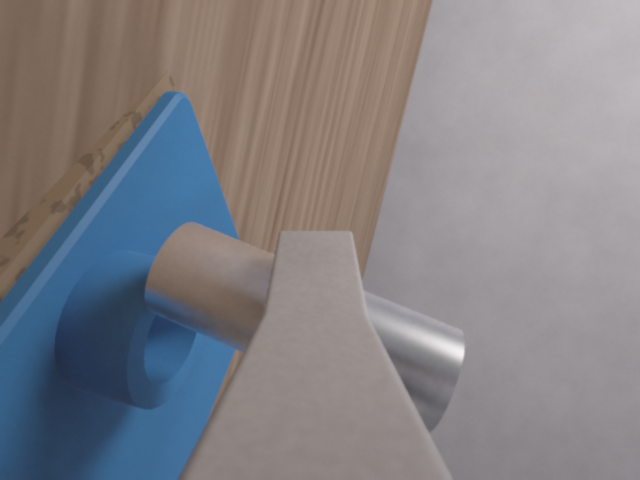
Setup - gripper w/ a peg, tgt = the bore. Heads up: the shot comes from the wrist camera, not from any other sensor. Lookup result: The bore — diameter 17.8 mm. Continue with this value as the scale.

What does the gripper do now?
Tilt the peg's rear end 10° up in the image and 6° closer to the camera, pivoting on its tip. Move the peg 11 mm down in the image and 12 mm farther from the camera. Then push it straight in.
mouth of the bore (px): (174, 334)
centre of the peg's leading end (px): (175, 267)
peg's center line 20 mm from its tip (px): (290, 315)
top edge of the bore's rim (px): (188, 286)
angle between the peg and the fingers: 73°
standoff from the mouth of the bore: 3 mm
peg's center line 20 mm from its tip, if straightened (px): (295, 292)
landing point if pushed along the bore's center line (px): (158, 263)
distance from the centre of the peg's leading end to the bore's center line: 16 mm
